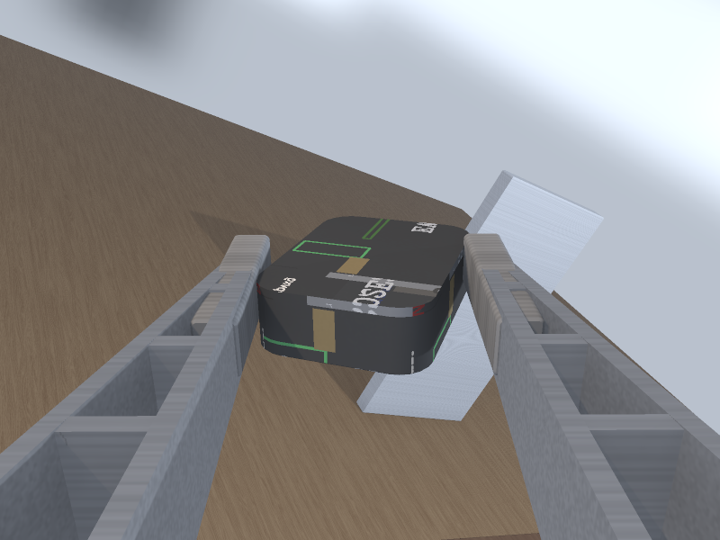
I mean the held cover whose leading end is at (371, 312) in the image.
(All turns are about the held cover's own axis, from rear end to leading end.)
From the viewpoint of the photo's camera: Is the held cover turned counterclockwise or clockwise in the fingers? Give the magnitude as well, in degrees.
19 degrees clockwise
